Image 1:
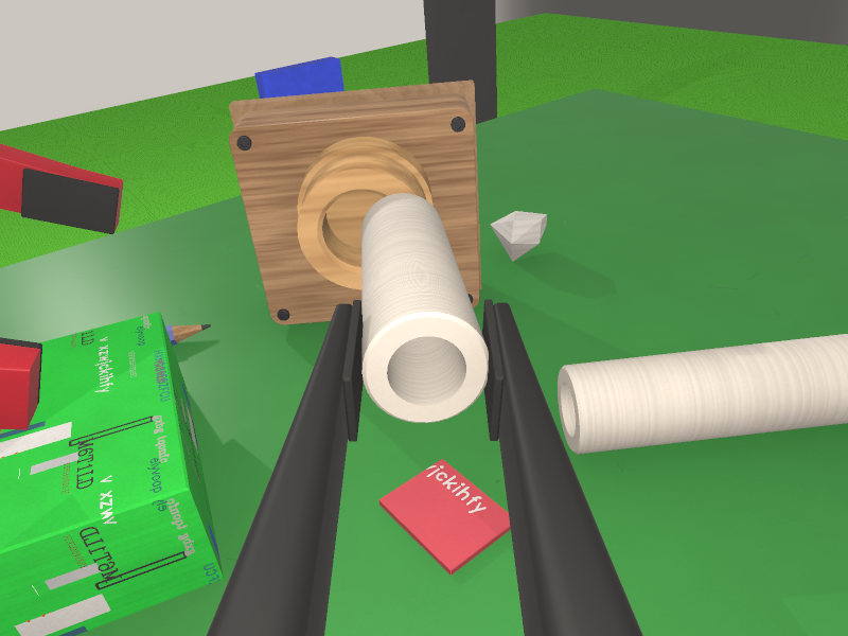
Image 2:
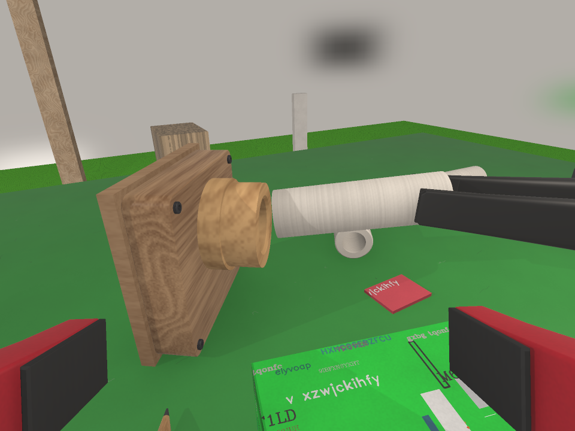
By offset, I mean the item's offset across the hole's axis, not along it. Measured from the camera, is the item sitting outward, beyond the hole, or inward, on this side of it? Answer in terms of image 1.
Inward
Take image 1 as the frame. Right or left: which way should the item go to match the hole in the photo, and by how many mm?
Left, 13 mm
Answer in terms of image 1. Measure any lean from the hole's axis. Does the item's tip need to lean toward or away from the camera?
It needs to lean toward the camera.
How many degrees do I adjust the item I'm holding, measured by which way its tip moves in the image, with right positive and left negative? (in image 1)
2°
